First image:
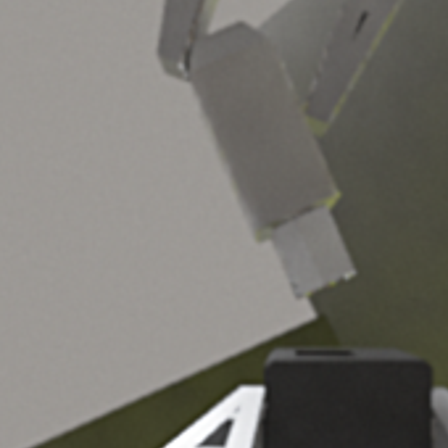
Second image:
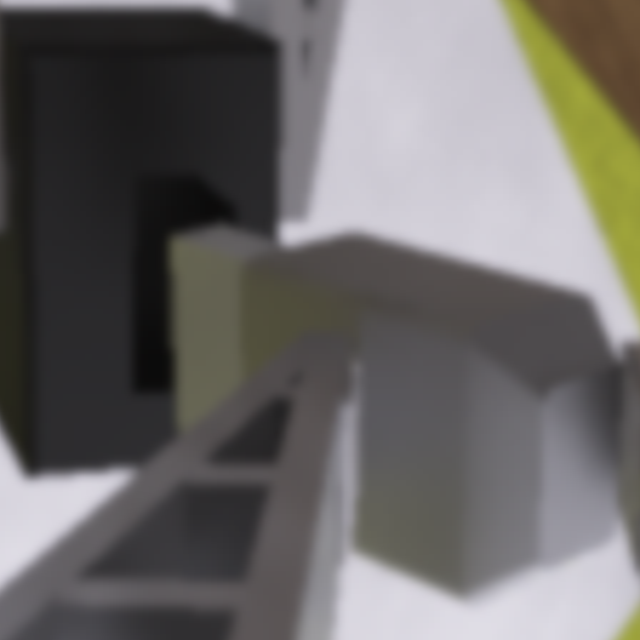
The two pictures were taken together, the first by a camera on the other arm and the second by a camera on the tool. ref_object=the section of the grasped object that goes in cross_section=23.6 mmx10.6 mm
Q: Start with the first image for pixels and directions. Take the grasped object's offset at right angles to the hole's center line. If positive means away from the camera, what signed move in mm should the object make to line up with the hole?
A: -3 mm

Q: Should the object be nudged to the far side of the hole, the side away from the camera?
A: No

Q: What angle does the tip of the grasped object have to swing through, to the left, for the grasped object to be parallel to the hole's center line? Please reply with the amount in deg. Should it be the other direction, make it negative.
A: 23.7

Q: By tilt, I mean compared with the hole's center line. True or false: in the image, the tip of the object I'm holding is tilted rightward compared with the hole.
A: True
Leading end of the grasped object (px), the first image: (323, 287)
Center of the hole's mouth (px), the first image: (324, 353)
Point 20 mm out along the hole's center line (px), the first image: (324, 248)
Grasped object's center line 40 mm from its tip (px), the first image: (239, 92)
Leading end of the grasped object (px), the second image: (215, 339)
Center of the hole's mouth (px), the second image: (184, 284)
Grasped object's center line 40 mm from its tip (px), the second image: (500, 439)
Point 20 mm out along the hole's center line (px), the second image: (234, 334)
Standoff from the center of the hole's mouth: 13 mm
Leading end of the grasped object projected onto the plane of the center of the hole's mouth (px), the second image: (184, 307)
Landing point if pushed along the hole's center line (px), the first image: (323, 352)

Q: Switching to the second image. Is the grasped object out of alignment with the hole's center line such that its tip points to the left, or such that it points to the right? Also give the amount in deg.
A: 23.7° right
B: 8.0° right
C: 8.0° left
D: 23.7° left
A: D
